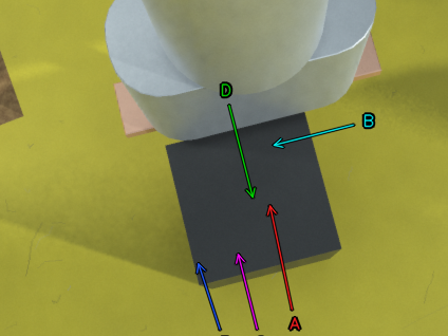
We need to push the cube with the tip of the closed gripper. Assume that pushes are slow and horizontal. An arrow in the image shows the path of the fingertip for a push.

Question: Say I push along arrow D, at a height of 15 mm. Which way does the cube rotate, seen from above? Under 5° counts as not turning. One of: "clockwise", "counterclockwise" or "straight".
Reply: straight
